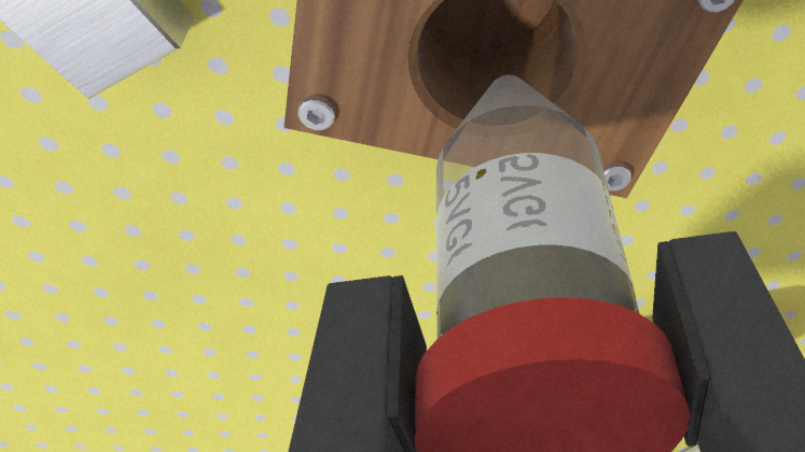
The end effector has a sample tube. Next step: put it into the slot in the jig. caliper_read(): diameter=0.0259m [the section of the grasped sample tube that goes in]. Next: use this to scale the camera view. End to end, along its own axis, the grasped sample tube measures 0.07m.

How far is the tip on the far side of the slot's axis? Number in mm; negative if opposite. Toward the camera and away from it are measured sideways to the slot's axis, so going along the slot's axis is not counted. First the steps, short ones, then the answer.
Tip at x=507, y=91, slot at x=498, y=63
Gap along the axis ≈ 2.6 mm
Pushed straight in, it lands at x=506, y=83
Its miss has a component of 20.1 px away from the camera
Scale that way ≈ 4.94 px/mm
Offset = 20.1 / 4.94 = 4.1 mm
Answer: 4.1
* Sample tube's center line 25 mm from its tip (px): x=519, y=182
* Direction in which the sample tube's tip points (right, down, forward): [-0.07, -0.75, 0.65]
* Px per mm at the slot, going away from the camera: 5.1
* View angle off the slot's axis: 31°
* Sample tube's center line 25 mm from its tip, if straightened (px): x=519, y=182
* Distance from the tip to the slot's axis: 4.2 mm
